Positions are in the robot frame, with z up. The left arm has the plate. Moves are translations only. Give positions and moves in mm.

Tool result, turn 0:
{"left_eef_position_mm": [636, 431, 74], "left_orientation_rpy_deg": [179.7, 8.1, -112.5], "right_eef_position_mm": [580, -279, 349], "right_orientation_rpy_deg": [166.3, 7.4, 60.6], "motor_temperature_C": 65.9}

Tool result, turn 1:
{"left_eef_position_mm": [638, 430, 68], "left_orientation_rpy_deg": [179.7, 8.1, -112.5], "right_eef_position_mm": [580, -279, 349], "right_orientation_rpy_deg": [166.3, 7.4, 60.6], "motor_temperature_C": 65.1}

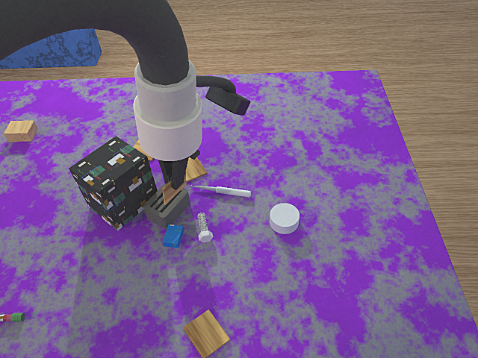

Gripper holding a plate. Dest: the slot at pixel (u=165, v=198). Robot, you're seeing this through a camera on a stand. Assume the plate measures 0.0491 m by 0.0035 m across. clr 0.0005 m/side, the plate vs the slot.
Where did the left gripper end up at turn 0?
[636, 431, 74]

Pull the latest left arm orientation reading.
[179.7, 8.1, -112.5]
